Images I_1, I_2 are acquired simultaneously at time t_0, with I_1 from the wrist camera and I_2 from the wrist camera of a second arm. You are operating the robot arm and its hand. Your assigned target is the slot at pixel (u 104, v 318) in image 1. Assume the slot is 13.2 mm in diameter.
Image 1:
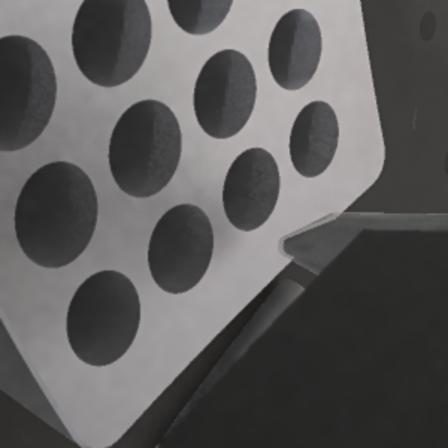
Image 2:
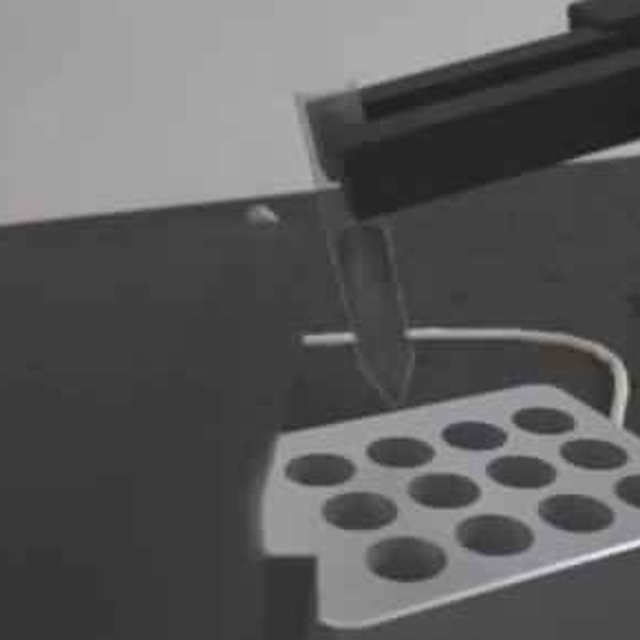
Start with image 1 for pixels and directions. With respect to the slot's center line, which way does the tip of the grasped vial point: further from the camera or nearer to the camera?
Nearer
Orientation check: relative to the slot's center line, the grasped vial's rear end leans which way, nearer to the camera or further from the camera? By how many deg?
8° further
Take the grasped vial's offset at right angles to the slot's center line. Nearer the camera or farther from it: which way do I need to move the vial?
Nearer the camera.
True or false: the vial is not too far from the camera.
False
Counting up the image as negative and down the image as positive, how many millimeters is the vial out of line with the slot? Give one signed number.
-19 mm
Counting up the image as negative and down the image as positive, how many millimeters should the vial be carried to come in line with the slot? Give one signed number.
+19 mm
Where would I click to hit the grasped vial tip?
(282, 246)
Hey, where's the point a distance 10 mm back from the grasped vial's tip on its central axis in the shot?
(337, 247)
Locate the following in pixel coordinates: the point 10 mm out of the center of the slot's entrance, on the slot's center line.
(147, 339)
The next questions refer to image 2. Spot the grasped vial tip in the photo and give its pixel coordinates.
(396, 402)
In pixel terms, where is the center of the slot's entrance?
(543, 420)
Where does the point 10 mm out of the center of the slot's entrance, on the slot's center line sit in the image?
(547, 375)
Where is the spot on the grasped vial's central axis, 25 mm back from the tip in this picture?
(371, 289)
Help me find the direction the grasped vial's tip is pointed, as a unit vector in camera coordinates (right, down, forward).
[0.19, 0.85, 0.50]
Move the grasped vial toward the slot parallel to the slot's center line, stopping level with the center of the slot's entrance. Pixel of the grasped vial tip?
(396, 434)
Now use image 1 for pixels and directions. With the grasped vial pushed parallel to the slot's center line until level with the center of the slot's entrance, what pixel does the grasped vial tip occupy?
(252, 237)
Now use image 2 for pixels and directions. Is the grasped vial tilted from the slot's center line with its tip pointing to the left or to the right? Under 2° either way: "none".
Right
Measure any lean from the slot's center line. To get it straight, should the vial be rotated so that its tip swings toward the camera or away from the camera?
Toward the camera
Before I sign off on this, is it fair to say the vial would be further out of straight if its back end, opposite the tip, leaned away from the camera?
No
